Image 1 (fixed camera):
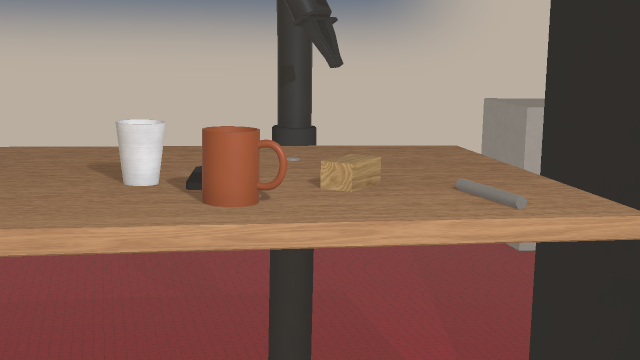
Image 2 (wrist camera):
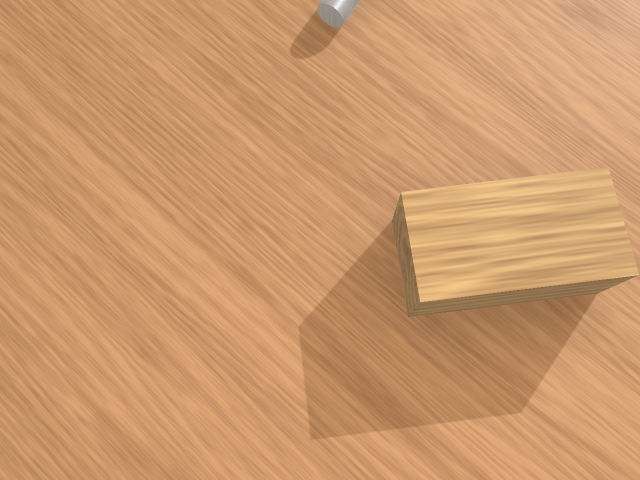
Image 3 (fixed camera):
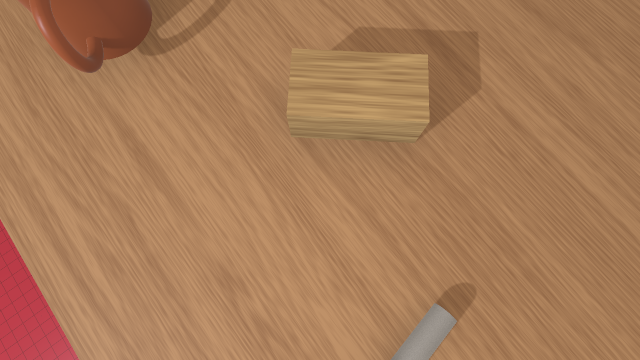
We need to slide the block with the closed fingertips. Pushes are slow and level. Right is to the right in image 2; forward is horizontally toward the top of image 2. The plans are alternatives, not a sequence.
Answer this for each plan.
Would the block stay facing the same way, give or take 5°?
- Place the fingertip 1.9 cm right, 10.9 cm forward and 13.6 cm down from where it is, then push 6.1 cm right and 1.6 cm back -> Yes
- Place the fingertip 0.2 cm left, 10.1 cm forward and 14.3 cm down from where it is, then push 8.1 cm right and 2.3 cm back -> No
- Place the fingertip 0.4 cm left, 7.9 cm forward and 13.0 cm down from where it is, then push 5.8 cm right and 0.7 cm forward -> Yes
